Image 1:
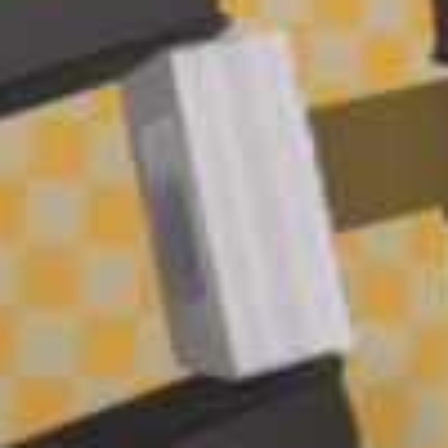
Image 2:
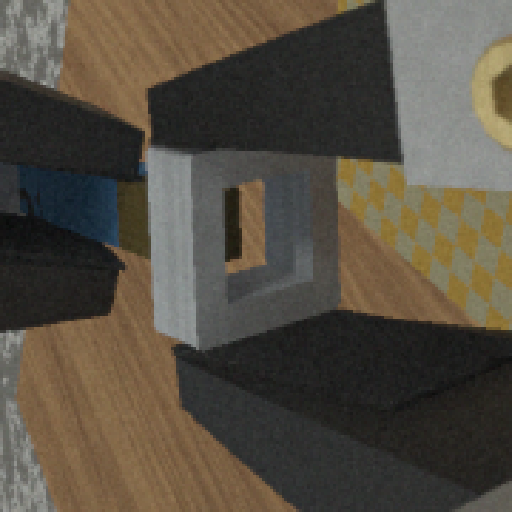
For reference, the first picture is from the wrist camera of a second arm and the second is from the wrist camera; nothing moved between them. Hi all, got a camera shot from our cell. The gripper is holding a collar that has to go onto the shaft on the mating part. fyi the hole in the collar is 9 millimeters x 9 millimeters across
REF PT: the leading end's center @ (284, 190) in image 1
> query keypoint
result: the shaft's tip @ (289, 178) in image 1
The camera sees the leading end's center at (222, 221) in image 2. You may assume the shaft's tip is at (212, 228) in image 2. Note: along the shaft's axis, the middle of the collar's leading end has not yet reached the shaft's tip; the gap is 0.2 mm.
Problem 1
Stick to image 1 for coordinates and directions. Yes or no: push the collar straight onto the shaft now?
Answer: Yes. It's lined up and straight, so push it straight on.

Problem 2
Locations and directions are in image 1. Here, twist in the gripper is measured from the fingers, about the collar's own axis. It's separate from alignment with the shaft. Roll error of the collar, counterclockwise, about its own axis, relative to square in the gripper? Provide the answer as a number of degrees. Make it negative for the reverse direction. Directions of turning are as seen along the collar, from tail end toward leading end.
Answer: 0

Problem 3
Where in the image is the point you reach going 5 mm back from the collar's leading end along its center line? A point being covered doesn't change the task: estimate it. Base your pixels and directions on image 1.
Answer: (187, 213)

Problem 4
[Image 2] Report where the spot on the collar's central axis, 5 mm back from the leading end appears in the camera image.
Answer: (262, 233)

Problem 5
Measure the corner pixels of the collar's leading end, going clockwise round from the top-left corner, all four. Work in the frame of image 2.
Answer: (143, 144), (286, 118), (292, 290), (152, 332)

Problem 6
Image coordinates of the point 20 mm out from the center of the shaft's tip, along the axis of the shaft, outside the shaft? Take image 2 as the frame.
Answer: (399, 286)

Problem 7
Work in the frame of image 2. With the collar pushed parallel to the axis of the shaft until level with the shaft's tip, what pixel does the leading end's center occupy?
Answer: (220, 221)

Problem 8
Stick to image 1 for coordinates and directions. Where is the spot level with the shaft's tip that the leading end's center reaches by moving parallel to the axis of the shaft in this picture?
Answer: (287, 189)
